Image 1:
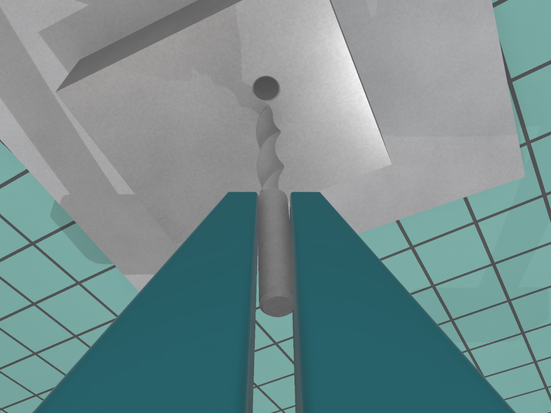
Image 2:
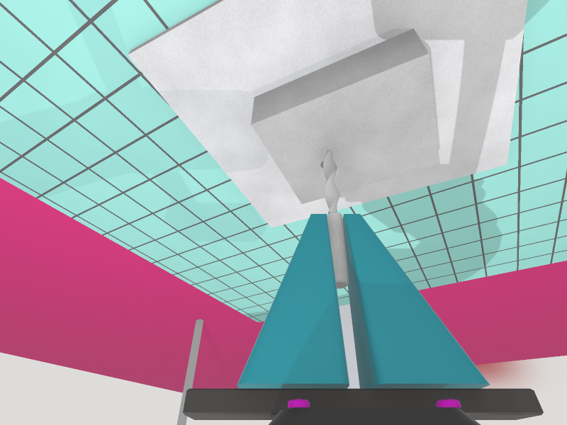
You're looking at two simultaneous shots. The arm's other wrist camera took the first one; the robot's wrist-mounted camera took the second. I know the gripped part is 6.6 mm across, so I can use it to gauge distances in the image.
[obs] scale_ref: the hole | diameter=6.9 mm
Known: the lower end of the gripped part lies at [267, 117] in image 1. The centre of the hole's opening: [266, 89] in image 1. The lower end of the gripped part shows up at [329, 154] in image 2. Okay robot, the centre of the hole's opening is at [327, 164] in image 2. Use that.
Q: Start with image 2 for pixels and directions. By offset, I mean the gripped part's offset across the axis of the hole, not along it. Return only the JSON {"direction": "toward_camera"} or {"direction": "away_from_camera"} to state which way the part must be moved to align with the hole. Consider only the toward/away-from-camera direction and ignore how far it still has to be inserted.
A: {"direction": "away_from_camera"}
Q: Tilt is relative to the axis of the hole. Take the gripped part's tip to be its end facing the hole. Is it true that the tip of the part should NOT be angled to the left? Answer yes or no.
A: no
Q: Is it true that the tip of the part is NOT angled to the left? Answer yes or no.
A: yes
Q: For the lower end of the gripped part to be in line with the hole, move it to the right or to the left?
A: left
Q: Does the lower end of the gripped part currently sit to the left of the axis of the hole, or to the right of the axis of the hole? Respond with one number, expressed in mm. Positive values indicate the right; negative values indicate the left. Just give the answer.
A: 1.2
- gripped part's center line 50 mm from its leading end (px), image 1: [274, 234]
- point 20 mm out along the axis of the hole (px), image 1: [265, 125]
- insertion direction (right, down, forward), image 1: [-0.01, -0.62, 0.79]
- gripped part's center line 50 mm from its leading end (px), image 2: [336, 240]
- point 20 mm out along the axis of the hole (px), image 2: [331, 194]
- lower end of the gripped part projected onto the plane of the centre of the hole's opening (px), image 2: [328, 153]
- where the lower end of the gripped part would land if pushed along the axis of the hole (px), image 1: [267, 115]
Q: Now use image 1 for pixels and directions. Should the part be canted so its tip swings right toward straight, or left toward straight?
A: Right
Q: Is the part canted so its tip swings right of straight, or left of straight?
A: Left
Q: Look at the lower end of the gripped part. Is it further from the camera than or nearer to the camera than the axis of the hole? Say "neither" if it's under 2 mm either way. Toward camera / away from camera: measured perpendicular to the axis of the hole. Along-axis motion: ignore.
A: further
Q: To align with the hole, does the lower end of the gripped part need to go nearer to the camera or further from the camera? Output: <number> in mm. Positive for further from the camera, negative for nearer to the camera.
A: -7.7
